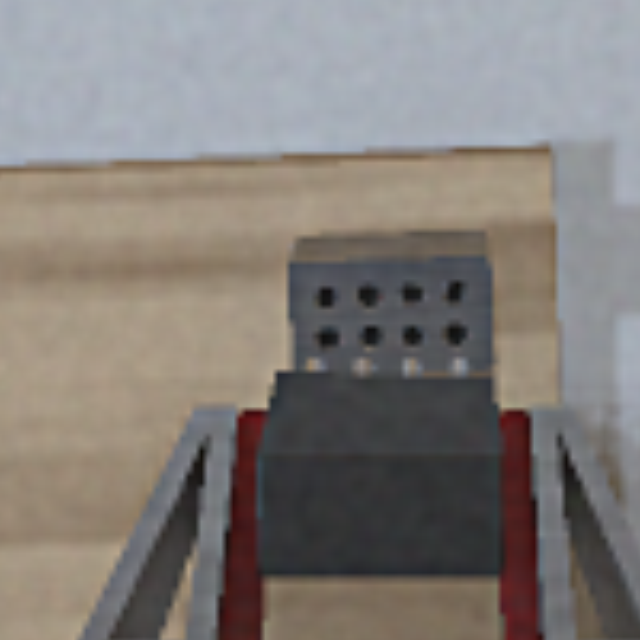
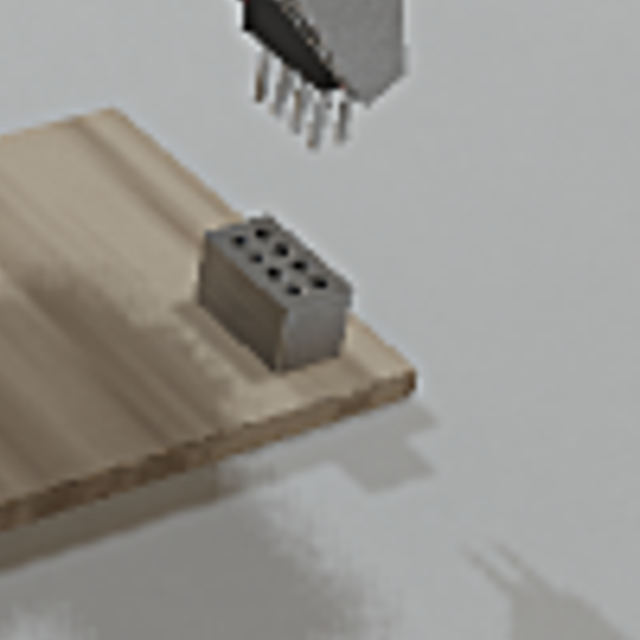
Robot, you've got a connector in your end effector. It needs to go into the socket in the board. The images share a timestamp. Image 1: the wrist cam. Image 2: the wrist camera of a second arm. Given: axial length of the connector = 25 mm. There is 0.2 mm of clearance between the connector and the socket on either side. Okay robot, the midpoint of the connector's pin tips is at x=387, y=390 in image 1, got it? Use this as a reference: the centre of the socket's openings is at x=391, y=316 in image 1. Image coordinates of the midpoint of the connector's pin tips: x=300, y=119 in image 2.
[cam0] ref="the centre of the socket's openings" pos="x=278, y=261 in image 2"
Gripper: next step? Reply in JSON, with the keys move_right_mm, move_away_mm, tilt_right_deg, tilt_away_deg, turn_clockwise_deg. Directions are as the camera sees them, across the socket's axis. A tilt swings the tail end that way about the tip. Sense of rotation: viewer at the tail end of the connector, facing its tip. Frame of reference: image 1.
{"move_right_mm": -0.1, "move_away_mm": -0.1, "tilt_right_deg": 0, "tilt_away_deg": 0, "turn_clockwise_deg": -2}
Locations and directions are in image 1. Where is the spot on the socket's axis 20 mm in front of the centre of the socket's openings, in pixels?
x=386, y=395
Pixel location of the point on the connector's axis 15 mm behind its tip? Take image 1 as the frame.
x=383, y=464
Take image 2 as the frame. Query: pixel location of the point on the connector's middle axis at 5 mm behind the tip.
x=306, y=79
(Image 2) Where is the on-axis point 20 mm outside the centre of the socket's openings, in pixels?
x=302, y=108
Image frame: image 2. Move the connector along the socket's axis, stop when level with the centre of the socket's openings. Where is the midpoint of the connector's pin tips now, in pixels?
x=277, y=261
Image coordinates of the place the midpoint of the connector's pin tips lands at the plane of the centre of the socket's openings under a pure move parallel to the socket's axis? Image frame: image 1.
x=391, y=318
